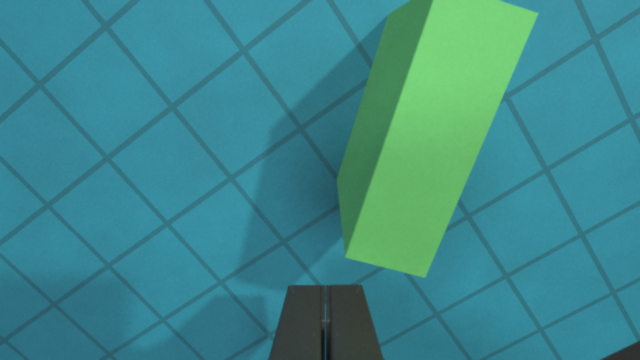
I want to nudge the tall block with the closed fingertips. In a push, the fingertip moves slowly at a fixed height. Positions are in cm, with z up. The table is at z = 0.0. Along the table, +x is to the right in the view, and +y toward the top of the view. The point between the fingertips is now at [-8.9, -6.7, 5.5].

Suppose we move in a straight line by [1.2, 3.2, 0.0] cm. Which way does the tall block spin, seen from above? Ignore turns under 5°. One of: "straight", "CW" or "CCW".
straight

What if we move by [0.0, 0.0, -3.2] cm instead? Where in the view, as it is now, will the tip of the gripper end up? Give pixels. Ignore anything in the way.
[325, 263]

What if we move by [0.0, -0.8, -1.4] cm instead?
[325, 308]

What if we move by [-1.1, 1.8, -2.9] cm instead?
[295, 223]

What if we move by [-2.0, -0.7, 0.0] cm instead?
[262, 334]

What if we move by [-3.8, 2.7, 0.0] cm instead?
[192, 236]

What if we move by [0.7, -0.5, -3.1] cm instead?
[342, 275]

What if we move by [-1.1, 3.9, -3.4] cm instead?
[294, 165]

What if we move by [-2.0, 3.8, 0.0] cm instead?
[253, 201]
